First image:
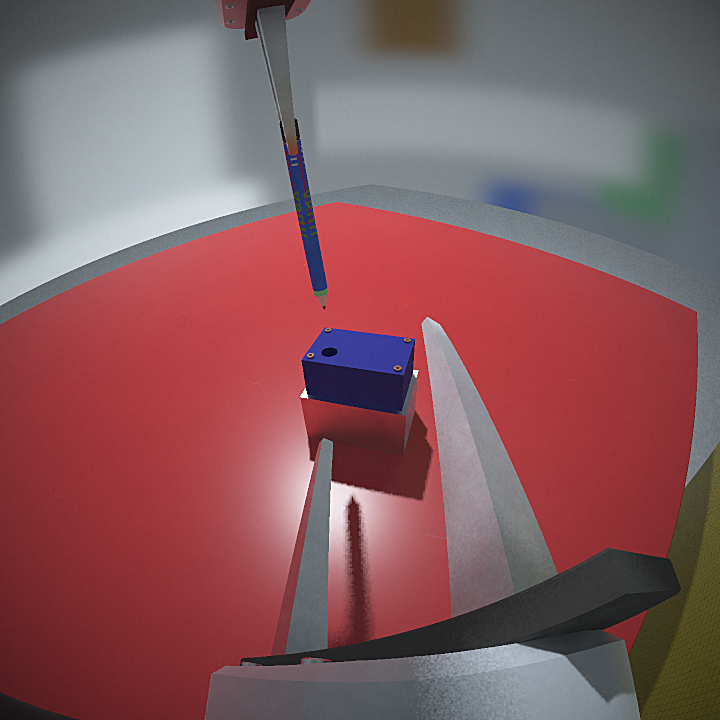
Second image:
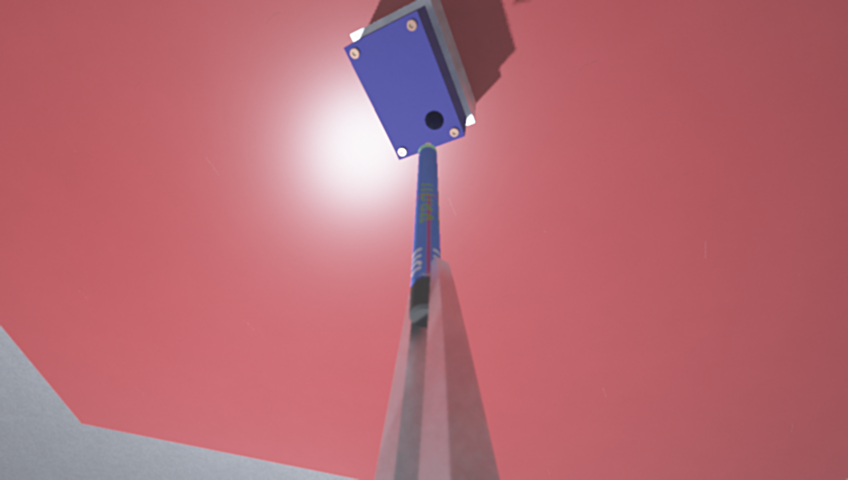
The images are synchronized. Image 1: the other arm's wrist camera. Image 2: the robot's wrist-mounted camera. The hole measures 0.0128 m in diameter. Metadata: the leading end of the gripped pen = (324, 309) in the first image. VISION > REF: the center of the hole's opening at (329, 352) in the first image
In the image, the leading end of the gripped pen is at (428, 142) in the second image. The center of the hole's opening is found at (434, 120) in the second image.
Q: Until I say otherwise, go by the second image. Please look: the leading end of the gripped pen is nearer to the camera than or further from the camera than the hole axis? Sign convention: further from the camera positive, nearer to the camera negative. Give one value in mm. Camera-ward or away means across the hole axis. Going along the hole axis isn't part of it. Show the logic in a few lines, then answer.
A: The second image: leading end at (428, 142), hole at (434, 120)
The first image: leading end at (324, 309), hole at (329, 352)
Let g be the gap along the axis, d the offset away from the second image's camera, and s the offset to the right in the second image
s ≈ 0.7 mm
In the second image it looks 12.8 mm out along the axis: 0.34 g + 0.94 d = 12.8
In the first image it looks 31.0 mm out along the axis: 0.83 g + 0.5 d - 0.24 s = 31.0
Solving: g = 37.5 mm, d = 0.0 mm
Answer: 0.0

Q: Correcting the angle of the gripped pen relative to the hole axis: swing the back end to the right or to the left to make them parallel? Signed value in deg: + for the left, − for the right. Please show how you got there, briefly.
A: Leading end at (428, 142)
50 mm back along its center line: (427, 184)
If it were straight, that would be at (414, 182)
The difference has a component of 12.8 px to the right
At about 2.12 px/mm, that's 12.8 / 2.12 = 6.0 mm
Its back end leans asin(6.0 / 50) = 7° that way, so its leading end points to the left
Answer: 7
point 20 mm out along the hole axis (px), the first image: (327, 329)
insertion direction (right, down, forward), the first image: [0.02, 0.81, 0.58]
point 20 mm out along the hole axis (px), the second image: (430, 131)
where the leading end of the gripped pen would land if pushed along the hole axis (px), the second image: (435, 120)
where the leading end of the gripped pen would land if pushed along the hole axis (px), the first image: (328, 352)
